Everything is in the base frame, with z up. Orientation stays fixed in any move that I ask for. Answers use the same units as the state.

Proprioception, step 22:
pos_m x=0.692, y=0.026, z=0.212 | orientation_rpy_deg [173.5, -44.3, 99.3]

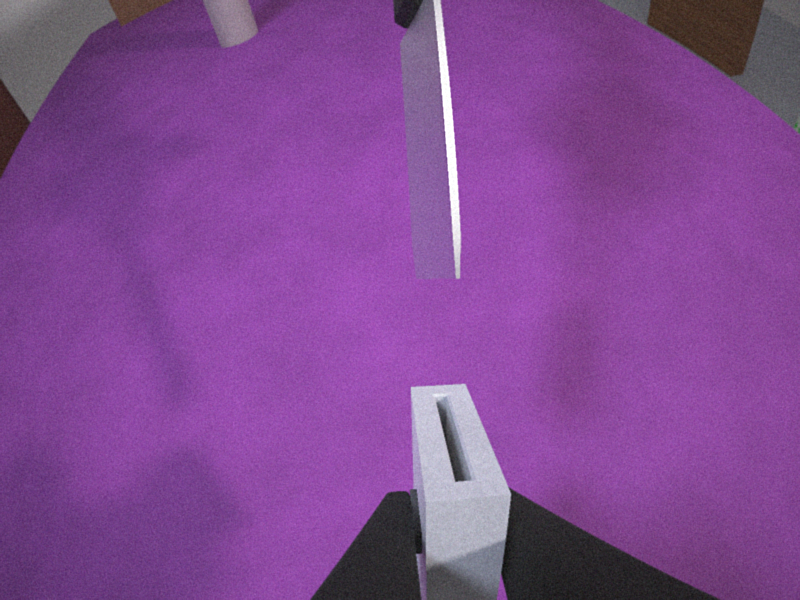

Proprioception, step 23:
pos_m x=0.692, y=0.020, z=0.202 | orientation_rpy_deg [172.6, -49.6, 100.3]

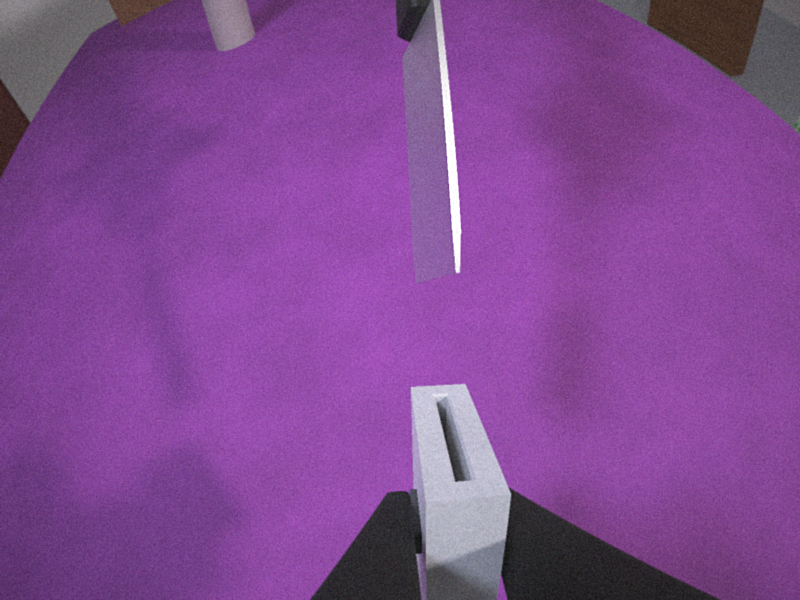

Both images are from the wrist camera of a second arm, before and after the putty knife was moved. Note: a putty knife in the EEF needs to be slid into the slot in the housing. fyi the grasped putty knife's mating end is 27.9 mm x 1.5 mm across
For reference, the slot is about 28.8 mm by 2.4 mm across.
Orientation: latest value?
[172.6, -49.6, 100.3]
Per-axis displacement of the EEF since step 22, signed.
x=0.000, y=-0.006, z=-0.010
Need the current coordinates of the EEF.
x=0.692, y=0.020, z=0.202
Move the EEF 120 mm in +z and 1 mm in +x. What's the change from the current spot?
x=0.001, y=0.000, z=0.120
